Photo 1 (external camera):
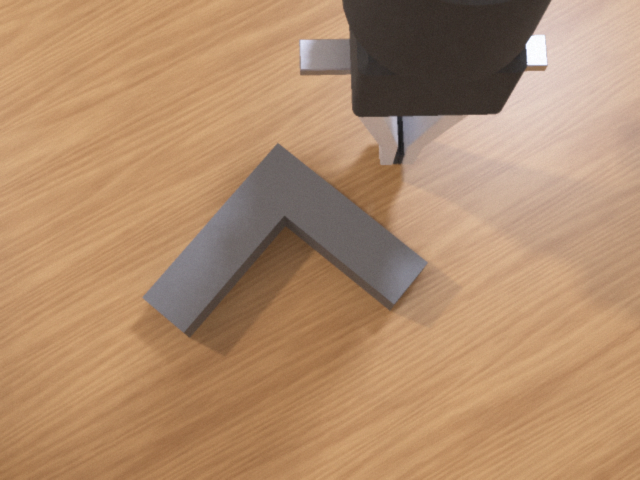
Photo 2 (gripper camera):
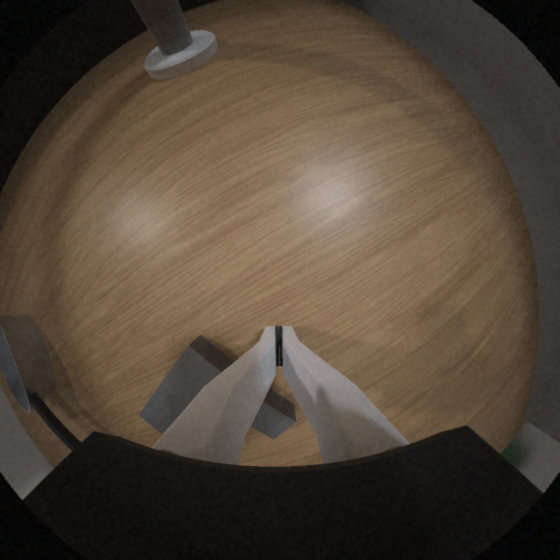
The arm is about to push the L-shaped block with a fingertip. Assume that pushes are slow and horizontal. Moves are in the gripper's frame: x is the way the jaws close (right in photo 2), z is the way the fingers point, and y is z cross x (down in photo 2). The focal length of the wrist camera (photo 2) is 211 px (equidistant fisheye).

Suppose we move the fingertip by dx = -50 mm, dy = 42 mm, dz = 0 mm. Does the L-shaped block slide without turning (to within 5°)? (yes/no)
yes

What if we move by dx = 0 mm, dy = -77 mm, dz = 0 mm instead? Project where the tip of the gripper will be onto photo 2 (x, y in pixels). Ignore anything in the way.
[277, 223]

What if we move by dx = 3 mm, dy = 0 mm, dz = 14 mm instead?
[283, 334]

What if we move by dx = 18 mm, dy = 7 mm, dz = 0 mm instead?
[305, 350]
